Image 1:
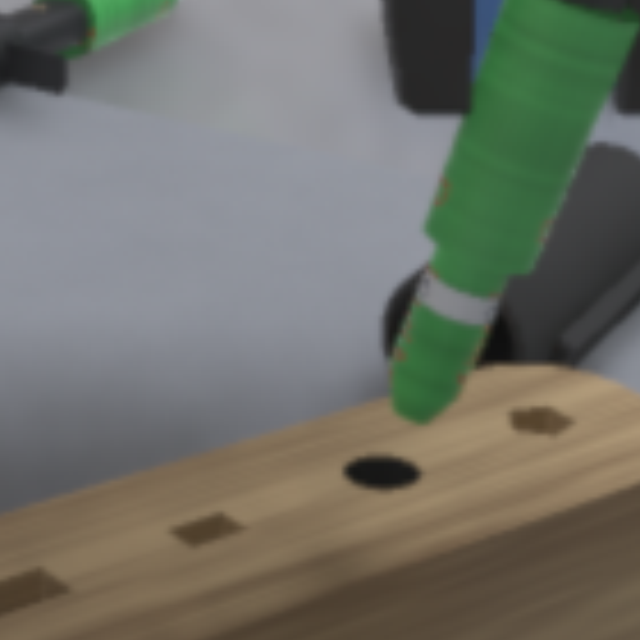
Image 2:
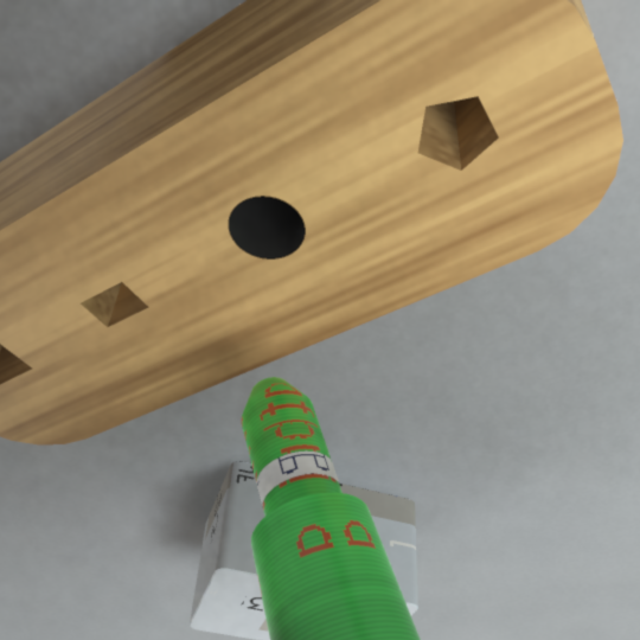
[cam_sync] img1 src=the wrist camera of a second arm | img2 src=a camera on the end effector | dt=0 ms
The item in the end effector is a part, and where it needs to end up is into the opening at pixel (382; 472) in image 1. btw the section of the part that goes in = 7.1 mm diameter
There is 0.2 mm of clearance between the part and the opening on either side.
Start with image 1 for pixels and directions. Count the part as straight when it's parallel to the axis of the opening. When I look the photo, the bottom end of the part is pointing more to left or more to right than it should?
left
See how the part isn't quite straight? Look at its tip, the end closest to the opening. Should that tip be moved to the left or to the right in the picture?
Right
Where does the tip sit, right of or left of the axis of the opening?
Right
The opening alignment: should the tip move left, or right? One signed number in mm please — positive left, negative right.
2
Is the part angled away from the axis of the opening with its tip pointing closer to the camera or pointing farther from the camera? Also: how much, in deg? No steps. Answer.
Closer, 3°
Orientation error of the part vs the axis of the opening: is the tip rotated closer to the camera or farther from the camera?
Closer
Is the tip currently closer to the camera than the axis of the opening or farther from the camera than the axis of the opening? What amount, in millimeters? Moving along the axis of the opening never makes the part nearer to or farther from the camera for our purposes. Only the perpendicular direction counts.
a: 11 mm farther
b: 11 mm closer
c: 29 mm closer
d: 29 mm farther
b
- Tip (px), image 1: [411, 414]
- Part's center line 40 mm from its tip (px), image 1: [572, 7]
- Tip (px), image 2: [270, 390]
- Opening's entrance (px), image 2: [266, 228]
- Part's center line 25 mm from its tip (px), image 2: [336, 616]
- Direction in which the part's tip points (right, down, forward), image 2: [-0.28, -0.75, 0.60]
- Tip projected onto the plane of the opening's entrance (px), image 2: [279, 313]
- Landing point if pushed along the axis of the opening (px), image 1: [403, 527]
